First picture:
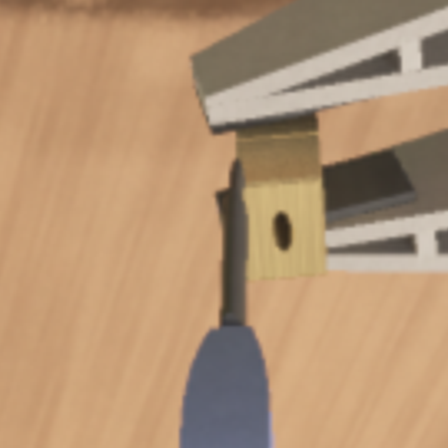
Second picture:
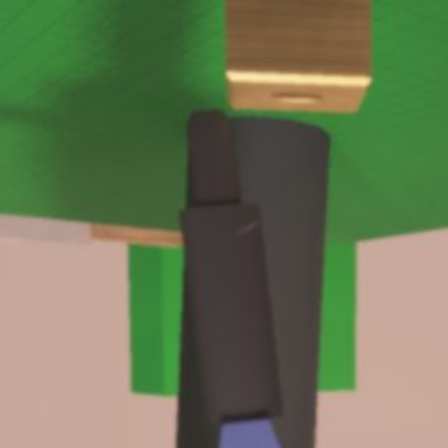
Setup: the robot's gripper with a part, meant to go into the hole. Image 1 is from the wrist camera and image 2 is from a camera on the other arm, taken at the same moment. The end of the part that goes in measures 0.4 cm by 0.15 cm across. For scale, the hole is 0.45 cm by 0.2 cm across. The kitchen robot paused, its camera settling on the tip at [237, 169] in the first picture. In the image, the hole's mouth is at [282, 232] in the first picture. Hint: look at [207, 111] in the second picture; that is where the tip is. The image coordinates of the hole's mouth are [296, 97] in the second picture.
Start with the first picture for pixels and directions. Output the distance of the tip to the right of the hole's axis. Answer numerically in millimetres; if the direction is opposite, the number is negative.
-4.4
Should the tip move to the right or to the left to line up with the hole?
Right
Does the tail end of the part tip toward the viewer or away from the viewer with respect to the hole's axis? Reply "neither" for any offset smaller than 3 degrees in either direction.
Away
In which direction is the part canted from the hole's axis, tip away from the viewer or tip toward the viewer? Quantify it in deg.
Toward, 6 degrees
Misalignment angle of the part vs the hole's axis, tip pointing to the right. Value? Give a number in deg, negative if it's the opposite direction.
1
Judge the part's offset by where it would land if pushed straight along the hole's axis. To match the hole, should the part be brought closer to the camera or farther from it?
Farther
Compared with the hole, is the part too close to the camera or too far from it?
Too close
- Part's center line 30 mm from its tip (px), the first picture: [231, 369]
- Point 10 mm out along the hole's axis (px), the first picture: [284, 284]
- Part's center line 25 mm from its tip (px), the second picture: [243, 402]
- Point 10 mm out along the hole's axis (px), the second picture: [297, 222]
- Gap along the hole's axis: 0.3 mm
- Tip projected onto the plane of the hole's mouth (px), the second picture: [207, 107]
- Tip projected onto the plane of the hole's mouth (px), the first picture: [237, 168]
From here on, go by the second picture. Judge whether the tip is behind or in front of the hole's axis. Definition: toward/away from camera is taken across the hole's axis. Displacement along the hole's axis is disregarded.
Behind
